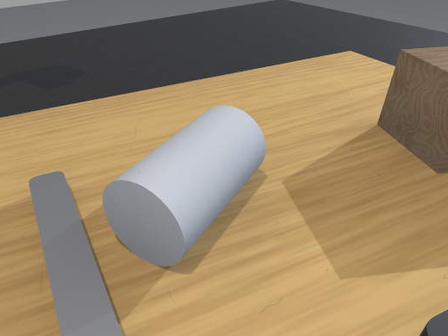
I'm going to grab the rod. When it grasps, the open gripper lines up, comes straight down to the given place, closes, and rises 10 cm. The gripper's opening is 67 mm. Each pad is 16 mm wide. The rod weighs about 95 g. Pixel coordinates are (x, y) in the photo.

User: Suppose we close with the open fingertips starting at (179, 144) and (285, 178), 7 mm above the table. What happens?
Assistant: It's held firmly, and lifts cleanly.
